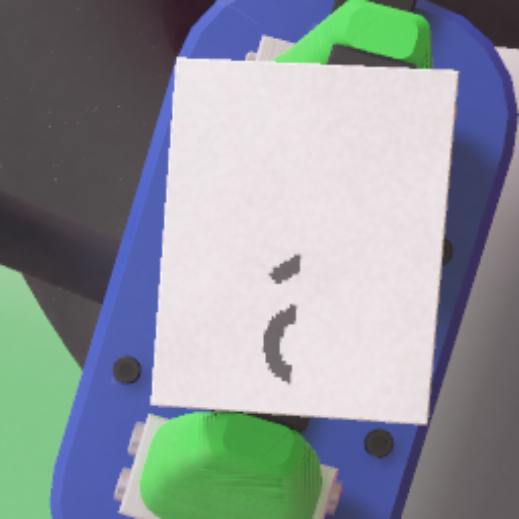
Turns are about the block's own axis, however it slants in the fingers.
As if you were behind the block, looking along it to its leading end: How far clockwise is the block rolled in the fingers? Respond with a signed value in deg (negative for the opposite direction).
+12.3

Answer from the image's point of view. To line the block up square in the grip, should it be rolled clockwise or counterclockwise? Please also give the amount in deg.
Clockwise, 12.3 degrees

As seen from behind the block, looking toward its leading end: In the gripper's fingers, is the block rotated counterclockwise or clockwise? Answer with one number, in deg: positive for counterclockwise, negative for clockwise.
-12.3
